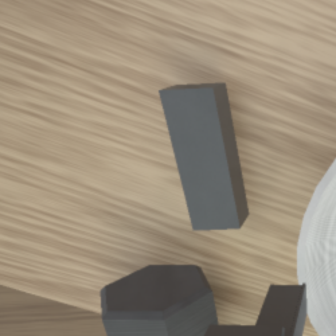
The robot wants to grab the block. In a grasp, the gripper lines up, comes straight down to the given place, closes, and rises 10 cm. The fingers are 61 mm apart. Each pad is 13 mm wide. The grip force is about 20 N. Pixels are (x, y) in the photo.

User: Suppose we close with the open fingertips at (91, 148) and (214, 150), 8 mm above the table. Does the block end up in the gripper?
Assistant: No
